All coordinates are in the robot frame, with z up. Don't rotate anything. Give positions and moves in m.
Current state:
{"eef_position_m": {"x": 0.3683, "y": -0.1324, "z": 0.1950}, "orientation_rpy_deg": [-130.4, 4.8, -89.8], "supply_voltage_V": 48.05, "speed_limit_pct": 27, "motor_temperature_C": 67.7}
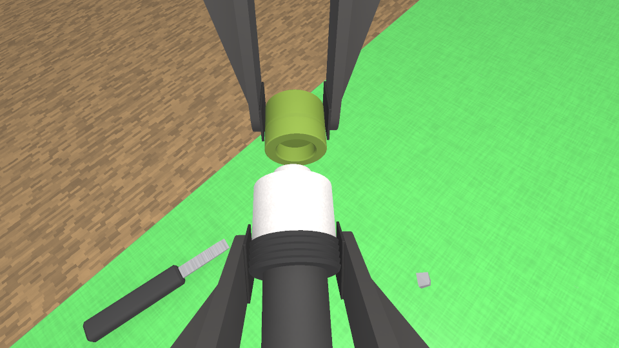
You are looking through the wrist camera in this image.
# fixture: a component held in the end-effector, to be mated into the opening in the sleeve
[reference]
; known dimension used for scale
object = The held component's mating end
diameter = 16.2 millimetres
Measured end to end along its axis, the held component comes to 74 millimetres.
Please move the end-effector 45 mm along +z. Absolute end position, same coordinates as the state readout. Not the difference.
{"x": 0.3683, "y": -0.1324, "z": 0.2400}
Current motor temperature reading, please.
67.7 C
